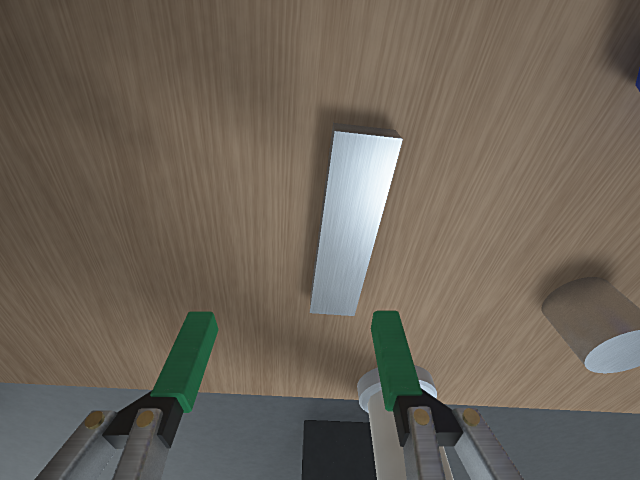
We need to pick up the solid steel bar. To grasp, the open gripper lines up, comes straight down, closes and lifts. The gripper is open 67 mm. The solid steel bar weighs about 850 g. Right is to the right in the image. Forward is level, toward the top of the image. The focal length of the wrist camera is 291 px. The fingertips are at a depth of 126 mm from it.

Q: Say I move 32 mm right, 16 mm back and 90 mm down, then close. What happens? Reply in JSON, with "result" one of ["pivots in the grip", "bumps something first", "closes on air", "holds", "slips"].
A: {"result": "holds"}
